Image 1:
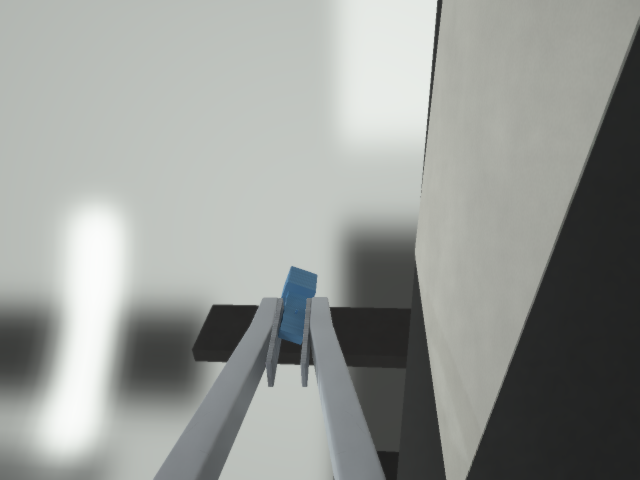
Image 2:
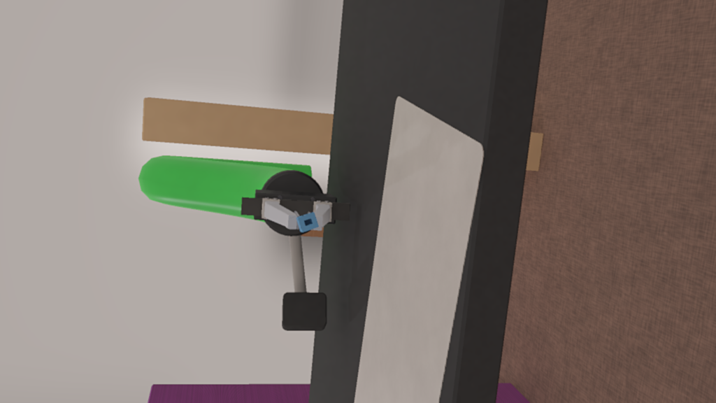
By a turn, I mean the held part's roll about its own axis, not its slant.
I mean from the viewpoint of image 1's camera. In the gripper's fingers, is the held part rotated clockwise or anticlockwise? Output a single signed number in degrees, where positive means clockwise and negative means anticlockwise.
21
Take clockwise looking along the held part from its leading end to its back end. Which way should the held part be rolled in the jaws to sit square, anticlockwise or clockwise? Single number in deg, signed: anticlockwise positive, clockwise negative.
-21
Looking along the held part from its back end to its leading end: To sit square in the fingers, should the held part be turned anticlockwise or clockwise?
anticlockwise
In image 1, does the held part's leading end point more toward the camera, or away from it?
away
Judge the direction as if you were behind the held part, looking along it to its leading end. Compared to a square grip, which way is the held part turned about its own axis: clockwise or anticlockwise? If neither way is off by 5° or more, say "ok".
clockwise
